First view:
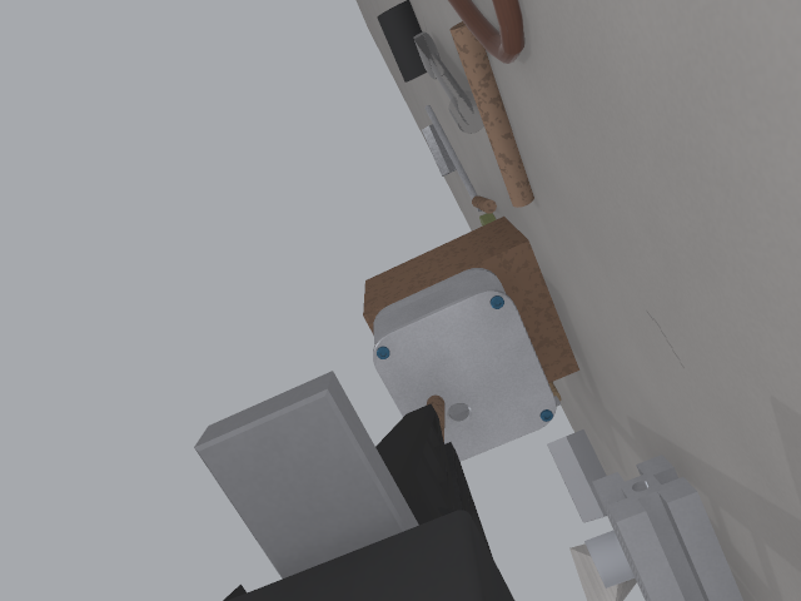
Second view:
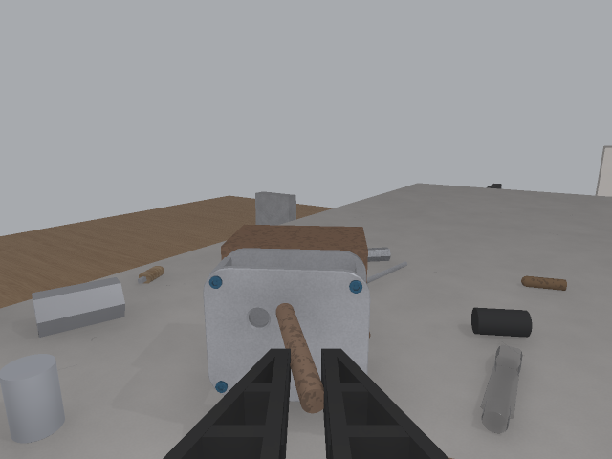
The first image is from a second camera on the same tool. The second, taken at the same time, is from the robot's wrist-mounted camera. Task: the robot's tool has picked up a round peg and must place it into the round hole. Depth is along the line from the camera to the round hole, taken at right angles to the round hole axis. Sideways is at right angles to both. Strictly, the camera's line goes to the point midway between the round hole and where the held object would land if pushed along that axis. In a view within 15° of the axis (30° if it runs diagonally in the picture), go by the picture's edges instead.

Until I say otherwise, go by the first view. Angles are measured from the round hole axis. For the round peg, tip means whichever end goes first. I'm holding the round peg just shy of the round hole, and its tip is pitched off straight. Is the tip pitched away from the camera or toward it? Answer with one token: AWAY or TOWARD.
AWAY

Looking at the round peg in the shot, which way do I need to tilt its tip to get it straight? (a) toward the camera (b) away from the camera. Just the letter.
a

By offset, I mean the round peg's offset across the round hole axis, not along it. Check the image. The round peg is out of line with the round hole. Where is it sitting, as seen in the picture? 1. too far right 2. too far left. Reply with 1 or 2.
2

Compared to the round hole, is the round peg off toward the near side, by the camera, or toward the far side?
Toward the near side, 9 mm.
